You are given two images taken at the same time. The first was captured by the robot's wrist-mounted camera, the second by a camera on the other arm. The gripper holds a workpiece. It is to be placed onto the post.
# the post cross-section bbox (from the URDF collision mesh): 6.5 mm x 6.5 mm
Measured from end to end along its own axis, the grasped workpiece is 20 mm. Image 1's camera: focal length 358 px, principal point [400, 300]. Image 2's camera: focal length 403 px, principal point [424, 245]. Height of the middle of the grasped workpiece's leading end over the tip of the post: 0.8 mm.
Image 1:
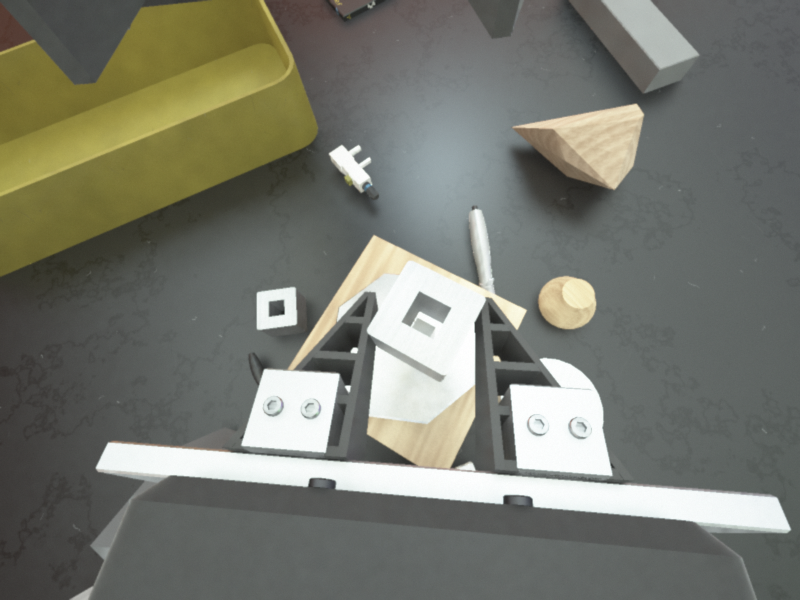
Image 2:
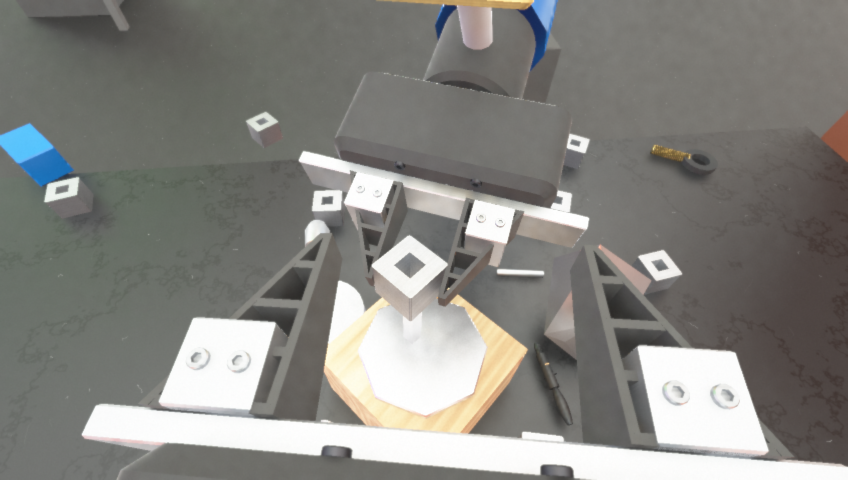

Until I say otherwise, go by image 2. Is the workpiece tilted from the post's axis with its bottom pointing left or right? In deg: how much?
0.0°
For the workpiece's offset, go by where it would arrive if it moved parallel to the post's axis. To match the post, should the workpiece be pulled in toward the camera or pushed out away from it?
Pulled in
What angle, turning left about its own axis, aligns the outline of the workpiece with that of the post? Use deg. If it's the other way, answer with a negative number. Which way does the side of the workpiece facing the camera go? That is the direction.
0.0
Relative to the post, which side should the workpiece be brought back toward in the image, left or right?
Right
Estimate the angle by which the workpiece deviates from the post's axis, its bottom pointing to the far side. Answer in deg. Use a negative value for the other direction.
-0.1
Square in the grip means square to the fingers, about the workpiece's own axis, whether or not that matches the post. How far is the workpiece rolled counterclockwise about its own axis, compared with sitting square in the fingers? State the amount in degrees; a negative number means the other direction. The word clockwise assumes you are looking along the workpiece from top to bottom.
-25.7
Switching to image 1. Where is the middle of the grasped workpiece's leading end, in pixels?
[425, 332]
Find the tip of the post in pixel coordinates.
[421, 331]
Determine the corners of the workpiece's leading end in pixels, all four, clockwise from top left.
[411, 285], [475, 317], [441, 383], [375, 346]
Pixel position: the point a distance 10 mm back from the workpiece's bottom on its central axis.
[426, 324]
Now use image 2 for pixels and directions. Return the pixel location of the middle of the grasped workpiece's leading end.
[410, 290]
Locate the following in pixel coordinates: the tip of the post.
[412, 292]
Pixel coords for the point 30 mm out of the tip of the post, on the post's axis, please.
[412, 253]
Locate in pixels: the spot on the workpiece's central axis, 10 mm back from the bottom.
[409, 278]
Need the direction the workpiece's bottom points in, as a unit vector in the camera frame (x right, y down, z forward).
[-0.03, 0.61, 0.79]
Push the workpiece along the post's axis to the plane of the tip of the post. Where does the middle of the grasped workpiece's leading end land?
[410, 291]
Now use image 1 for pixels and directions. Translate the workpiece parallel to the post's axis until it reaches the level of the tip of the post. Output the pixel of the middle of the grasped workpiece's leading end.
[425, 332]
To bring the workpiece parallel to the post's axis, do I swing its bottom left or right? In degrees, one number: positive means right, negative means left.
0.0
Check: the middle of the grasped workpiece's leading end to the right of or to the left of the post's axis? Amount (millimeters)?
right, 1.2 mm
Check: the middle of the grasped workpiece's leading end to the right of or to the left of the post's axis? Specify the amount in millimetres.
right, 1.2 mm
